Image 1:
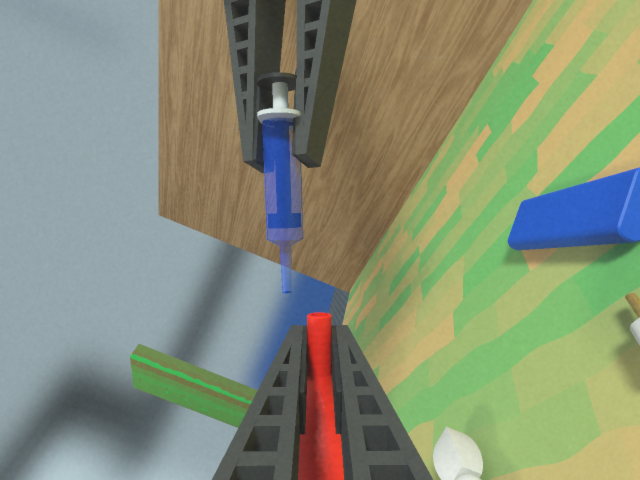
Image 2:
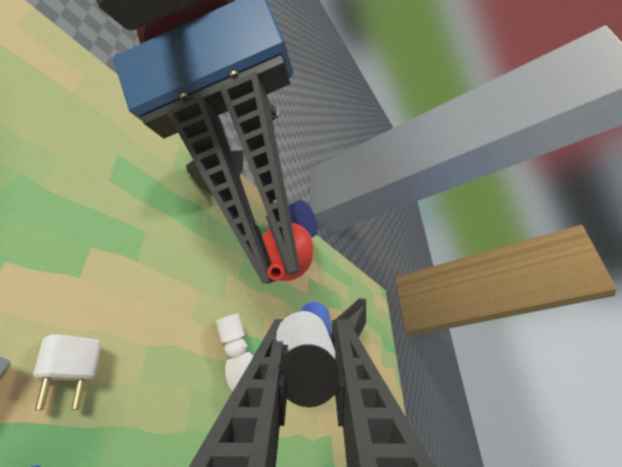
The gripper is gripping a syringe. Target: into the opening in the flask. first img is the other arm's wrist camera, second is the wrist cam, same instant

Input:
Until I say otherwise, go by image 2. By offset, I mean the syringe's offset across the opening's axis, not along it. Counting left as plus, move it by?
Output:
25 mm
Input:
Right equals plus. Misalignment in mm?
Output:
25 mm
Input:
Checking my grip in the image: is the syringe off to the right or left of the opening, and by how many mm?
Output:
Right, 25 mm
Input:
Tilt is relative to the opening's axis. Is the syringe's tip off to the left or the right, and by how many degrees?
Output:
The right, 2°
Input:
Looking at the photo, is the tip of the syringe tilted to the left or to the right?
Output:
To the right.
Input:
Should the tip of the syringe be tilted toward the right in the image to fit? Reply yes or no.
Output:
no
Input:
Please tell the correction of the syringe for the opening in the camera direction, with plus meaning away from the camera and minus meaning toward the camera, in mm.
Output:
-13 mm
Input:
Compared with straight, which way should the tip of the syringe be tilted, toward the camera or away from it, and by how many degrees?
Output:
Toward the camera, 5°
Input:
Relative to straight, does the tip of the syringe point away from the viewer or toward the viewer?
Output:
away
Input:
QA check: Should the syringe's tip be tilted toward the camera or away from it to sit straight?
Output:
The tip should be tilted 5° toward the camera.
